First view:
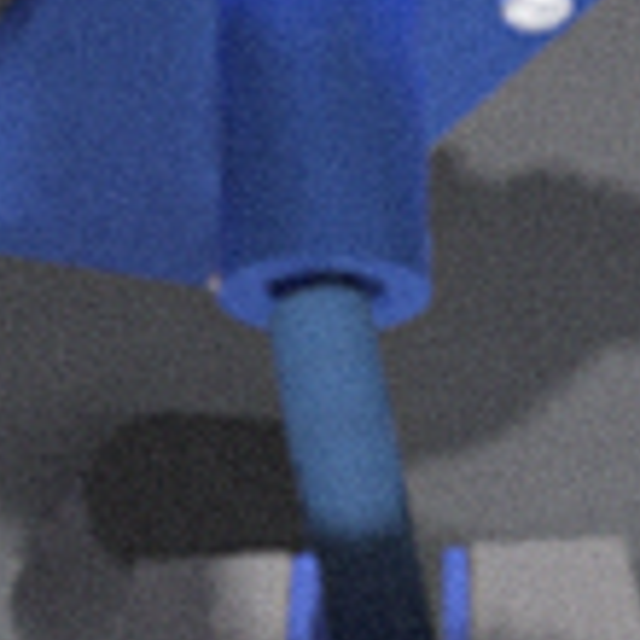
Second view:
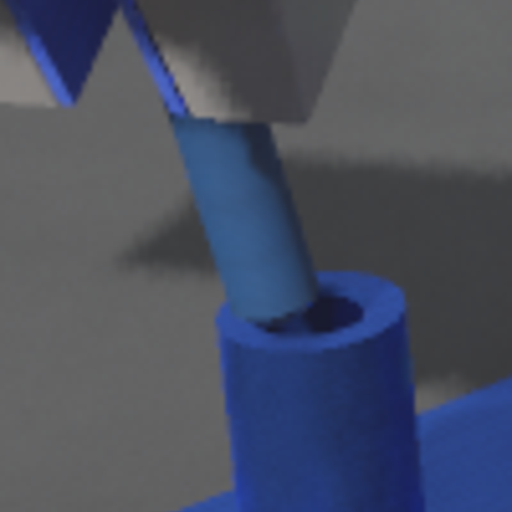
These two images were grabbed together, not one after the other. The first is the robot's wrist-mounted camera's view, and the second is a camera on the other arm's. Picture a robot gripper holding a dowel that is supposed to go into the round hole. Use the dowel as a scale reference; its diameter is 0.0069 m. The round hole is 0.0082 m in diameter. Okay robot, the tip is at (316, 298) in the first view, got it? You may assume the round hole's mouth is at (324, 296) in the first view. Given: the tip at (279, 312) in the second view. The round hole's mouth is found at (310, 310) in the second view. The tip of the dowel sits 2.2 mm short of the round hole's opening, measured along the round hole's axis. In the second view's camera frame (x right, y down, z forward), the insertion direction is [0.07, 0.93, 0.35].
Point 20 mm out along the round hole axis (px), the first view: (330, 579)
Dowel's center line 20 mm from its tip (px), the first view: (369, 579)
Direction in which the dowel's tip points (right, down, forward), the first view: [-0.20, -0.91, 0.36]
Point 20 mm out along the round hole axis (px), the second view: (285, 66)
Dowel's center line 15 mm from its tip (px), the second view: (223, 134)
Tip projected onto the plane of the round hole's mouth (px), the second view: (282, 338)
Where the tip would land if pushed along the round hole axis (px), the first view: (315, 267)
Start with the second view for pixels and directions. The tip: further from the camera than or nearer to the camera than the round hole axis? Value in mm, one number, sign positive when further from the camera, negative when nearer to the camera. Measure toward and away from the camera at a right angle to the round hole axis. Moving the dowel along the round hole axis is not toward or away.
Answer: -4.6
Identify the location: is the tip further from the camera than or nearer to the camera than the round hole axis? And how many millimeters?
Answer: Nearer, 4.6 mm
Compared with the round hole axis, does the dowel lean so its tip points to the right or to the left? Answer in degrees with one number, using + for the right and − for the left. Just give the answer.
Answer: 10
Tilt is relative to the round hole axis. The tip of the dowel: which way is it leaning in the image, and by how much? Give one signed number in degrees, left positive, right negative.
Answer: -10°
